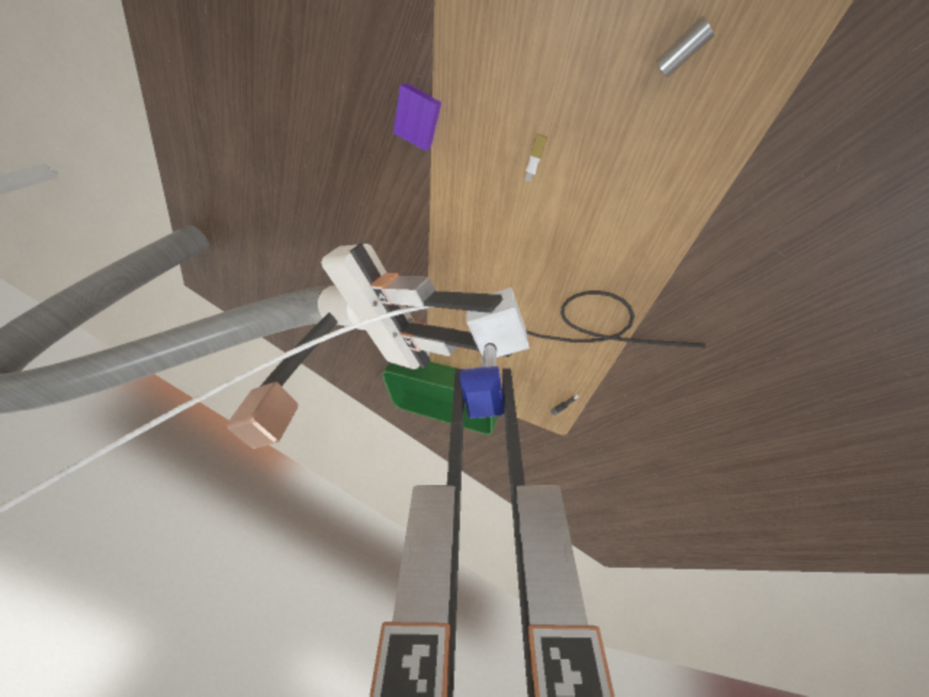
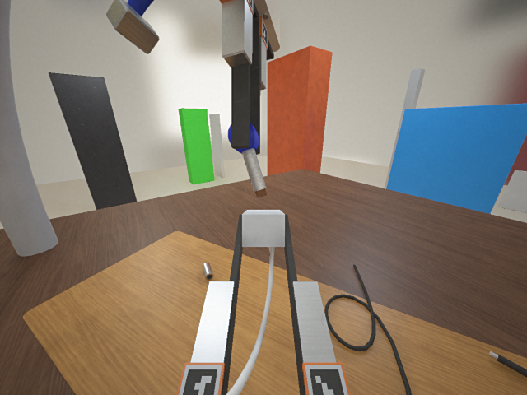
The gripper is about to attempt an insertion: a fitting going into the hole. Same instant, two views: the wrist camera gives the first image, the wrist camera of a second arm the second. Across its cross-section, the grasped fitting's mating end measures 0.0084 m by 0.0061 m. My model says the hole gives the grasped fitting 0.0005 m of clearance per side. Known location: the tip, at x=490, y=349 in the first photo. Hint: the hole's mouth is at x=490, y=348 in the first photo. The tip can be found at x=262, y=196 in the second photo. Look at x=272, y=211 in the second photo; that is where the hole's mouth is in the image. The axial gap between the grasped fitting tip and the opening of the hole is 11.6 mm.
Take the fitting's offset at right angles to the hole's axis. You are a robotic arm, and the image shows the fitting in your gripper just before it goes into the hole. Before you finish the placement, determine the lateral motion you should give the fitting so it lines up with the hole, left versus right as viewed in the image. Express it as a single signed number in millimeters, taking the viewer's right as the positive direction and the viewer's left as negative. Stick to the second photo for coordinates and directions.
+8.0 mm
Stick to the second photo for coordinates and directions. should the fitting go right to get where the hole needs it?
yes
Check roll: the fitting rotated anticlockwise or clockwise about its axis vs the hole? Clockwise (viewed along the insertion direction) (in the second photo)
Clockwise
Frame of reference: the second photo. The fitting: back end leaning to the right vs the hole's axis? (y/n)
No
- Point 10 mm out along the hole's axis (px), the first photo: x=491, y=358
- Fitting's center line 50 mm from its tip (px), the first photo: x=482, y=391
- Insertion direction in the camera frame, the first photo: [0.03, -0.62, 0.79]
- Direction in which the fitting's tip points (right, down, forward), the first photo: [0.14, -0.38, 0.91]
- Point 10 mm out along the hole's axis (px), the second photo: x=272, y=198
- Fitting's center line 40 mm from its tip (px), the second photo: x=247, y=149
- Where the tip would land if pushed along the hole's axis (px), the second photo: x=262, y=211
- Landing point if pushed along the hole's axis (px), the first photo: x=490, y=338
